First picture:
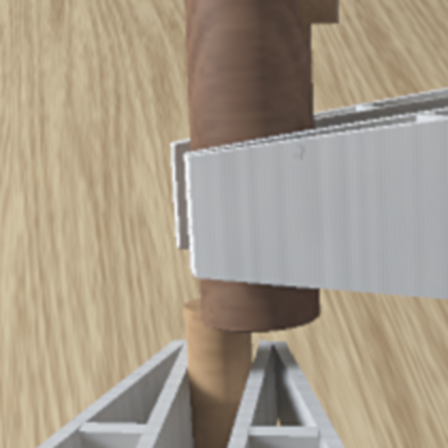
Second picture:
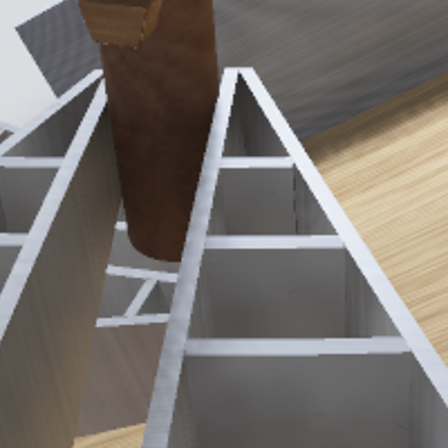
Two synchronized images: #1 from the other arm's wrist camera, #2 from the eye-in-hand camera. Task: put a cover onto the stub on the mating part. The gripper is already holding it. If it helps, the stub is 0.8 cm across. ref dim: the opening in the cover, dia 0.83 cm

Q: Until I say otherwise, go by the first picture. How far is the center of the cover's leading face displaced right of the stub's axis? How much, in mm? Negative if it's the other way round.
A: +5.0
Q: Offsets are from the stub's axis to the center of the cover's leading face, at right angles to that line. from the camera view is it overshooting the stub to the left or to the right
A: to the right
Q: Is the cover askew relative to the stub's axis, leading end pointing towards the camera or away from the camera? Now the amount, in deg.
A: 2° towards
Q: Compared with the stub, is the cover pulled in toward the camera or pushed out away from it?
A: Pulled in
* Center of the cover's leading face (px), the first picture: (261, 317)
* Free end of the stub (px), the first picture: (217, 304)
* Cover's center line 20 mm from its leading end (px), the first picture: (252, 134)
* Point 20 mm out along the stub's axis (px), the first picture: (211, 138)
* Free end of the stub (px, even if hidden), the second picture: (278, 220)
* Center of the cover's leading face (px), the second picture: (179, 230)
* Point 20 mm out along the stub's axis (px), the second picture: (264, 88)
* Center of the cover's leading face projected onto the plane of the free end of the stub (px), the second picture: (181, 239)
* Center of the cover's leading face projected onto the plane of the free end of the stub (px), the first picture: (261, 330)
